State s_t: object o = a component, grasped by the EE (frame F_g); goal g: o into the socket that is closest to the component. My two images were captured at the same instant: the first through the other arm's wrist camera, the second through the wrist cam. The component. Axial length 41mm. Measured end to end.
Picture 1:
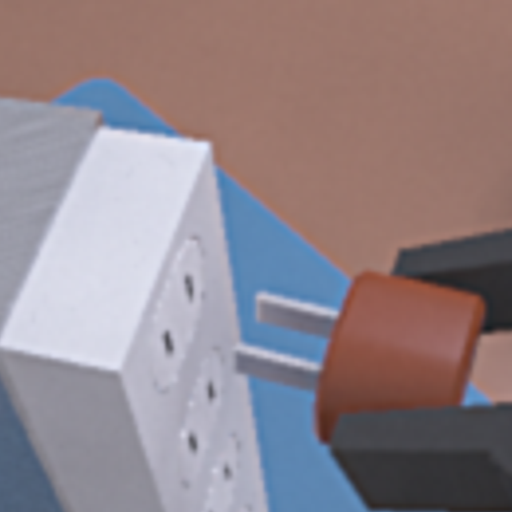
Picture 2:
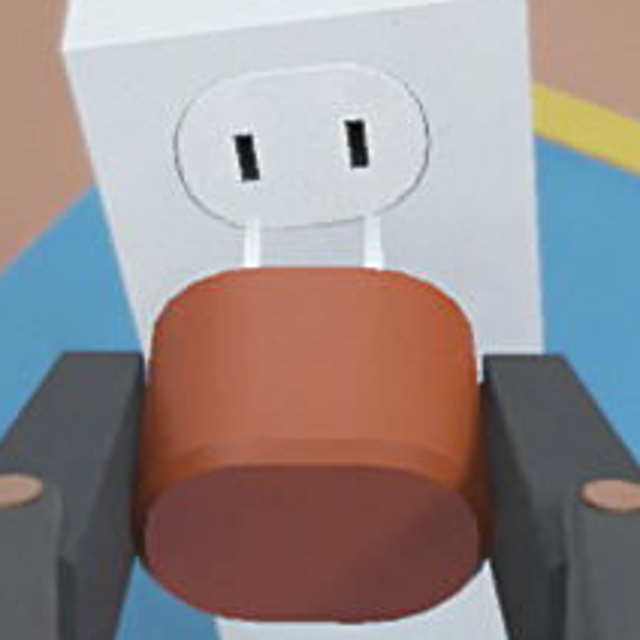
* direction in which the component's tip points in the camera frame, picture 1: [-0.94, -0.23, 0.23]
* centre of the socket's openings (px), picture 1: (178, 314)
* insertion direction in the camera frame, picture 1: [-0.96, -0.18, 0.23]
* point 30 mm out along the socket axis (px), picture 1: (341, 345)
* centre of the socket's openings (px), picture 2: (302, 151)
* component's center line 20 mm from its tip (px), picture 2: (312, 372)
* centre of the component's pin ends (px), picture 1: (245, 331)

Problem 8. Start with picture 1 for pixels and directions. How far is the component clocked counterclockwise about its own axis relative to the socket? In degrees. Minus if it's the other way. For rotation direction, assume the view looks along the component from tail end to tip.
-7

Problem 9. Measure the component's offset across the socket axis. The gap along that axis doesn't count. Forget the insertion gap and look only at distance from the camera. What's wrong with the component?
Too far from the camera.

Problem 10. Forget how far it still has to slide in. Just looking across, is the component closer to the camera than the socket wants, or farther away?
farther away
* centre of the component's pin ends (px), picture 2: (312, 234)
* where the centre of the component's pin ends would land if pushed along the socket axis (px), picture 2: (308, 165)
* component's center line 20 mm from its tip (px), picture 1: (352, 358)
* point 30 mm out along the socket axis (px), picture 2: (313, 336)
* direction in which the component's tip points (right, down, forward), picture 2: [0.02, -0.62, 0.78]
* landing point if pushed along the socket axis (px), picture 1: (181, 319)
